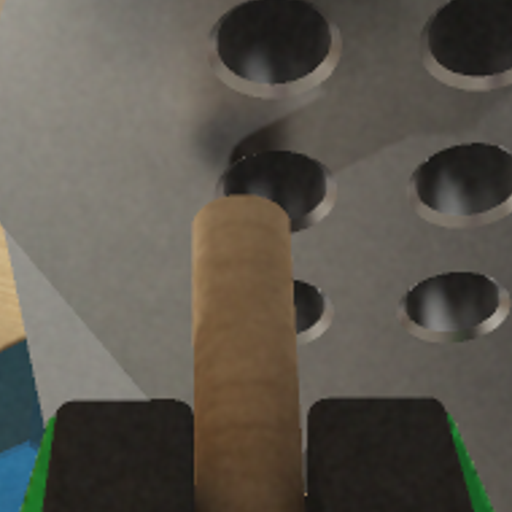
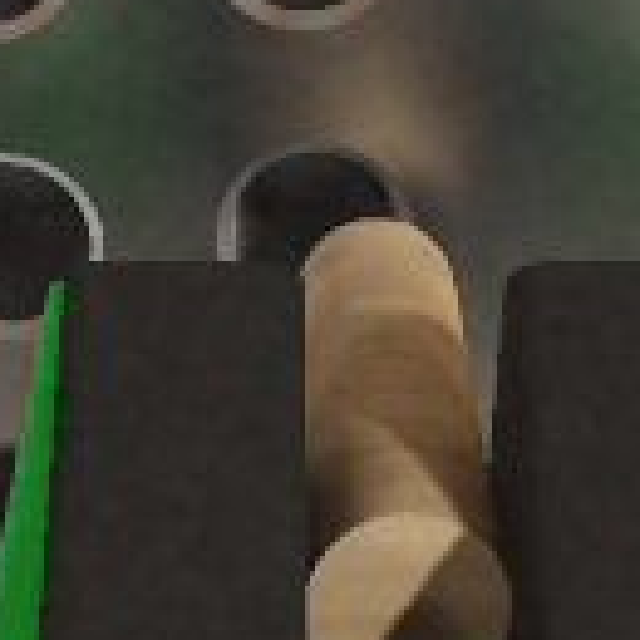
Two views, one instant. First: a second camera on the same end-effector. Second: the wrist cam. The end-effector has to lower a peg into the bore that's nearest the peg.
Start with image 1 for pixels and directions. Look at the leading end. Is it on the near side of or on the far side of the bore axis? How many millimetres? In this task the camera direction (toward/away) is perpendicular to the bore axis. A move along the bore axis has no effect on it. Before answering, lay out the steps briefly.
Image 1: leading end at [241, 226], bore at [275, 194]
Image 2: leading end at [376, 293], bore at [314, 236]
Let g be the gap along the axis, d the offset away from image 1's camera, and s the offset to the right in image 1
s ≈ -3.0 mm
In image 1 it looks 2.5 mm out along the axis: 0.73 g + 0.68 d + 0.01 s = 2.5
In image 2 it looks 3.0 mm out along the axis: 0.34 g - 0.94 d + 0.01 s = 3.0
Solving: g = 4.8 mm, d = -1.5 mm
=> near side, 1.5 mm
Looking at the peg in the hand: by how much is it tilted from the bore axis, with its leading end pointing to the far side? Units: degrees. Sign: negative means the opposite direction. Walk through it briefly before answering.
Leading end at [241, 226]
20 mm back along its center line: [247, 434]
If it were straight, that would be at [247, 426]
The difference has a component of 7.9 px to the far side
At about 7.68 px/mm, that's 7.9 / 7.68 = 1.0 mm
Its tail end leans asin(1.0 / 20) = 3° that way, so its leading end points to the near side
=> -3
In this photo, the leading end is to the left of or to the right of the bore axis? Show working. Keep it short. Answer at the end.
Leading end at [241, 226], bore at [275, 194]
Gap along the axis ≈ 4.9 mm
Pushed straight in, it lands at [239, 183]
Its miss has a component of 35.8 px left
Scale that way ≈ 11.85 px/mm
Offset = 35.8 / 11.85 = 3.0 mm
=> left
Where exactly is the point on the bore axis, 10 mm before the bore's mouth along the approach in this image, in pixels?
[280, 284]
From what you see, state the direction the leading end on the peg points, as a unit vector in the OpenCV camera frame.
[-0.02, -0.80, 0.60]
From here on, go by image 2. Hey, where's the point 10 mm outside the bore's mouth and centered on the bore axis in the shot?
[317, 305]
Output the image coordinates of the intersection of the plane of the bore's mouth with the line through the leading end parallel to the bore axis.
[373, 261]
